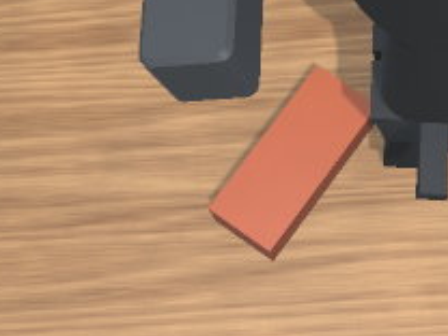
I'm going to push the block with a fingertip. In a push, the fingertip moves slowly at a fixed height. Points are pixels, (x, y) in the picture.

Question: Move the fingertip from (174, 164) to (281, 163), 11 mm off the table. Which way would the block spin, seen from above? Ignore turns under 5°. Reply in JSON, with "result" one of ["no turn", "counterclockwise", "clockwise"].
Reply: {"result": "counterclockwise"}
